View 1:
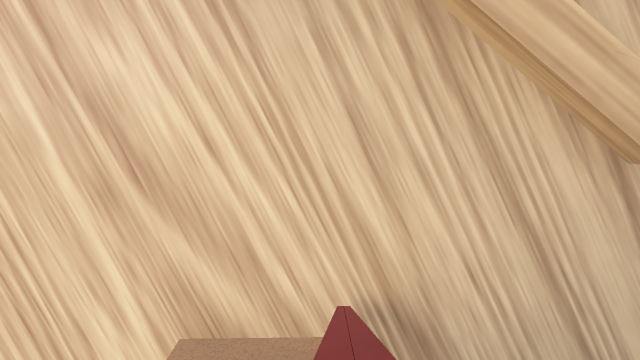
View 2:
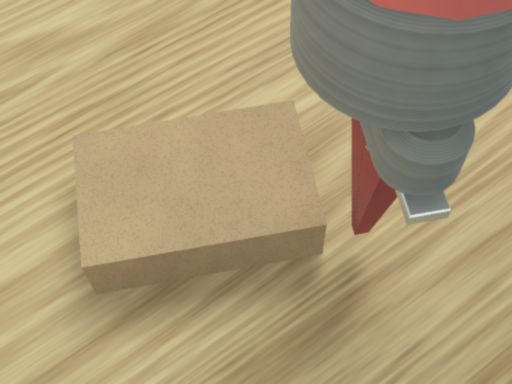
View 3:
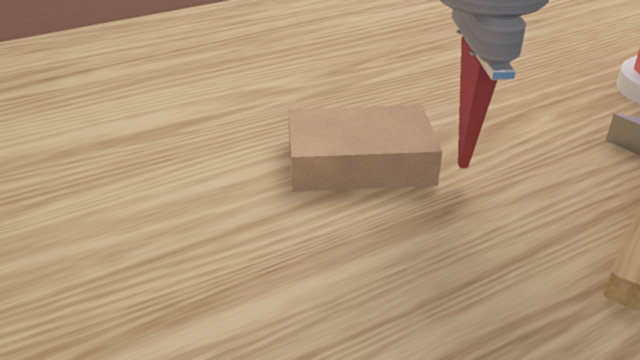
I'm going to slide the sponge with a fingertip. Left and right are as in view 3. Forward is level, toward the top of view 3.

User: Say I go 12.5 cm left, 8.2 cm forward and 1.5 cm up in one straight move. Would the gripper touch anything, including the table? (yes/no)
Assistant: yes
